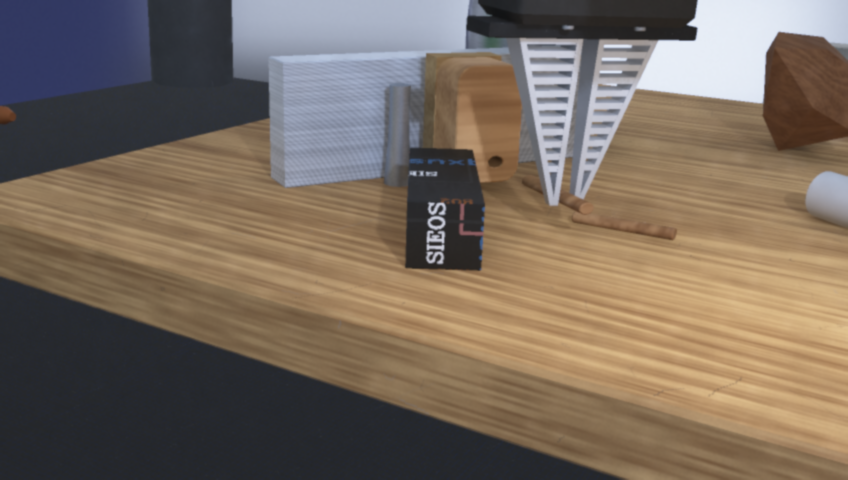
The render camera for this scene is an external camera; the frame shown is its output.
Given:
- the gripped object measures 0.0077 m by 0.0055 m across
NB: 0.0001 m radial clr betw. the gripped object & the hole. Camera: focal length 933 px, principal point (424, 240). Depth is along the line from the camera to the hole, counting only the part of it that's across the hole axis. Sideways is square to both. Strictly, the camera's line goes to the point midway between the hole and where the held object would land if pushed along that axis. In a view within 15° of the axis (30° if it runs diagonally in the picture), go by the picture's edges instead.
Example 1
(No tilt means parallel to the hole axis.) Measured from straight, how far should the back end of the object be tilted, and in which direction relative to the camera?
4.1°, toward the camera
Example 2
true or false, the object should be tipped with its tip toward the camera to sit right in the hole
false
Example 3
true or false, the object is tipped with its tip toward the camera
true
